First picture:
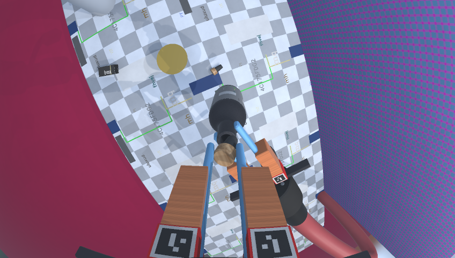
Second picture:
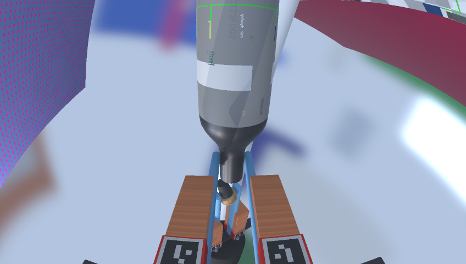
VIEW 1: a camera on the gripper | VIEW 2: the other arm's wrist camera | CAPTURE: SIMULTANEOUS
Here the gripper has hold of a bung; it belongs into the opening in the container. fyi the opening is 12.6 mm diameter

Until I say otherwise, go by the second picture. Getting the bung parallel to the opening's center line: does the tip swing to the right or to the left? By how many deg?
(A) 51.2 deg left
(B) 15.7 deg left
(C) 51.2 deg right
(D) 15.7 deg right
D
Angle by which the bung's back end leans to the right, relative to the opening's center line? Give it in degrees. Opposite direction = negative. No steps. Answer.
15.7
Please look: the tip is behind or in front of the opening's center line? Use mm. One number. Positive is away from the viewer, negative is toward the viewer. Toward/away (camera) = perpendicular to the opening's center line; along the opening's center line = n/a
3
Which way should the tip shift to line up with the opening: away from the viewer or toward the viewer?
Toward
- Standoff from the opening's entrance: 11 mm
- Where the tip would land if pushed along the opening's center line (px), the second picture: (221, 173)
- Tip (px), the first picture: (232, 140)
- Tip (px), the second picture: (221, 182)
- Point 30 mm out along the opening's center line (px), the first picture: (225, 159)
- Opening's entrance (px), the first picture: (226, 140)
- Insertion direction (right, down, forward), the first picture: [0.02, -0.44, 0.90]
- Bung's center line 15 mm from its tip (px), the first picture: (227, 150)
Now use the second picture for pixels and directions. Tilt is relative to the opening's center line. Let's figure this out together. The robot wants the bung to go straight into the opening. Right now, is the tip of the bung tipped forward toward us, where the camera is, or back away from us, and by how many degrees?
Forward toward us, 5.3 degrees.
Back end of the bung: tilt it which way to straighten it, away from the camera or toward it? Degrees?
Toward the camera, 5.3°
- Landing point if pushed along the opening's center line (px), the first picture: (232, 133)
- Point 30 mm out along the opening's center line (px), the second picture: (230, 198)
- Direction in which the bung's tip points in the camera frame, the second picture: [-0.24, -0.77, -0.59]
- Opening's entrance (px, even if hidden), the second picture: (231, 175)
